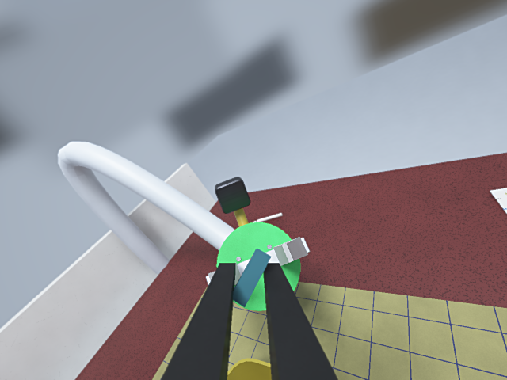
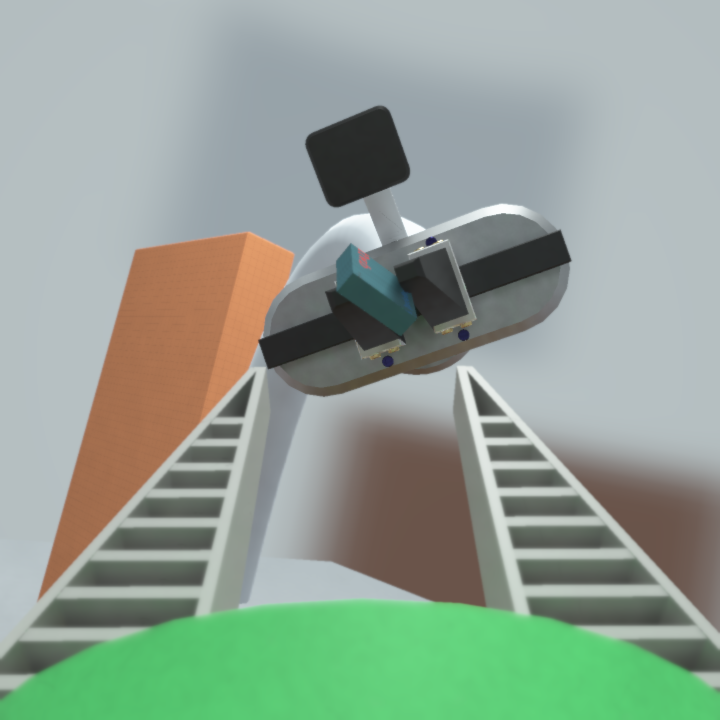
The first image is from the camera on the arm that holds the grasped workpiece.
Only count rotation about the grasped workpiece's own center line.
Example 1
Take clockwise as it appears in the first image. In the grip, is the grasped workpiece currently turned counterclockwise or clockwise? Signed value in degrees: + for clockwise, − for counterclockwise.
30

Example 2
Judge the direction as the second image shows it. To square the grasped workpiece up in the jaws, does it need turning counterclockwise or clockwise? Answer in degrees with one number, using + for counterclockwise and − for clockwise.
-30
